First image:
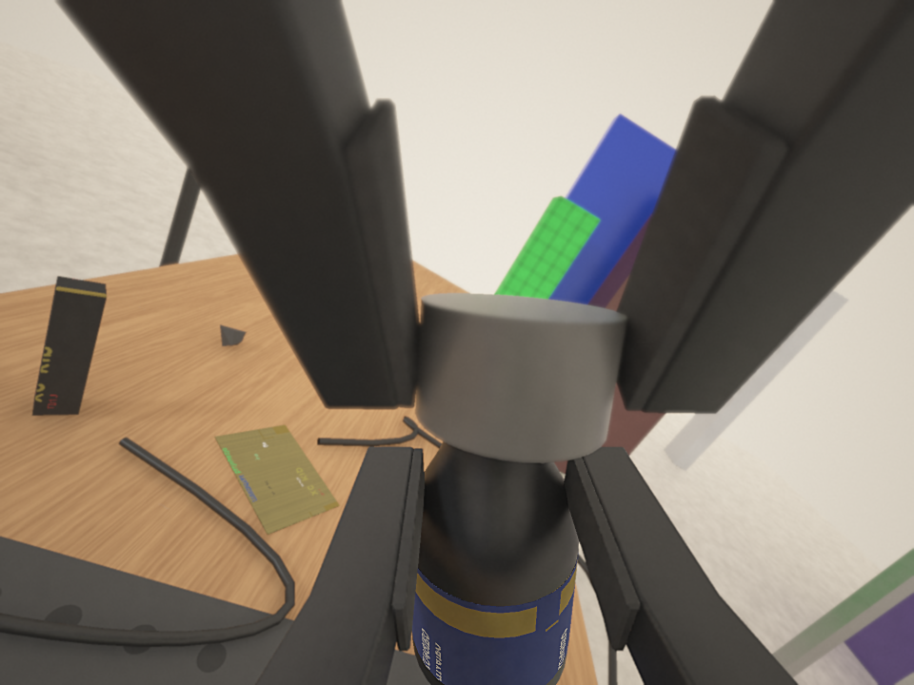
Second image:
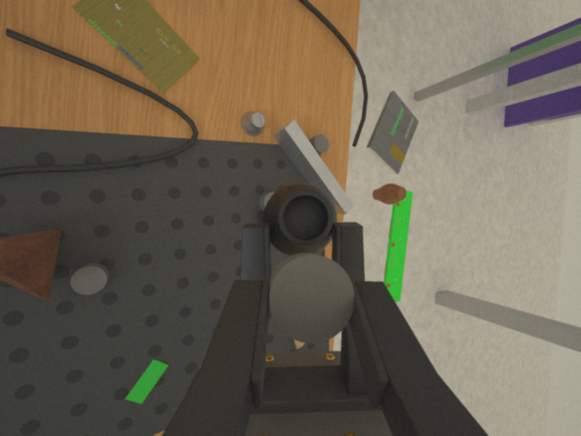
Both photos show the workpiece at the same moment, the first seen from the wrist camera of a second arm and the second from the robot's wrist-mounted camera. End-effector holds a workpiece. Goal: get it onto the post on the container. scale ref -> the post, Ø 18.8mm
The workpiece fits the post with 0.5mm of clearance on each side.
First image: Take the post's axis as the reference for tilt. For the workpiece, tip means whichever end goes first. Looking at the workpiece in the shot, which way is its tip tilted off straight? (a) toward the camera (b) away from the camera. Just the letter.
a
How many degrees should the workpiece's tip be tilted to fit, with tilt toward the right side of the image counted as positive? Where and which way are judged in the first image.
4°
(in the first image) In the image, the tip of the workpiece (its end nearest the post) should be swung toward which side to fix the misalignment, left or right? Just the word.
right
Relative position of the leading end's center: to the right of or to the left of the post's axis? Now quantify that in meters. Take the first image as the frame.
0.0020 m right
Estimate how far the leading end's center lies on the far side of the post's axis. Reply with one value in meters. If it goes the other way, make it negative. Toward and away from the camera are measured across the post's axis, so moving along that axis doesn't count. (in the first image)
-0.0236
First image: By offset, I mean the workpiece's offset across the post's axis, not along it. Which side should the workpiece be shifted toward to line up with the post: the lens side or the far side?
the far side
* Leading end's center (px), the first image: [508, 415]
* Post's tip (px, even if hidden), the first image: [496, 363]
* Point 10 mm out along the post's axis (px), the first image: [498, 311]
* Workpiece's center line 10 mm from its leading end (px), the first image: [516, 339]
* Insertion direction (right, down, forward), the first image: [0.00, 0.96, 0.28]
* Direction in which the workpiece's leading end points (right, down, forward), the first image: [-0.07, 0.97, 0.21]
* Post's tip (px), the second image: [305, 217]
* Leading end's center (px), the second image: [304, 288]
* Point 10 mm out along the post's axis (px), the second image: [308, 216]
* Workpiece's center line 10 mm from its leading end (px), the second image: [310, 295]
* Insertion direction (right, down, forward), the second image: [-0.02, 0.03, 1.00]
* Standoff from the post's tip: 0.0013 m
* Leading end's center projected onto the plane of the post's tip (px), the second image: [304, 287]
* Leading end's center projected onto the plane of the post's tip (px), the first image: [507, 424]
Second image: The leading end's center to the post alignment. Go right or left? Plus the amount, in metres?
0.0005 m right
